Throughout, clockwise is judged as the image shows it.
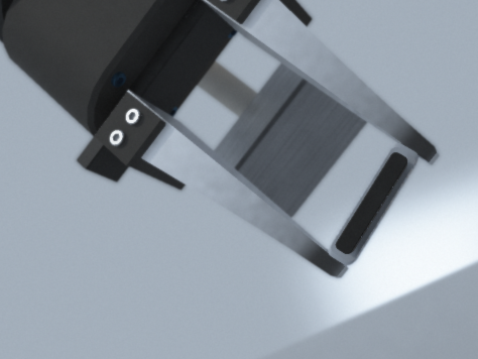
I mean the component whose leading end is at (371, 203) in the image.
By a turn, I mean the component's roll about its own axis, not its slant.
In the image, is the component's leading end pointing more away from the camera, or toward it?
Toward

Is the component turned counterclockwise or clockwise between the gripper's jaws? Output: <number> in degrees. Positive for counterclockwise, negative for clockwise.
6.5

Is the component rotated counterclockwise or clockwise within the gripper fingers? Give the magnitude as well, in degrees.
6.5 degrees counterclockwise
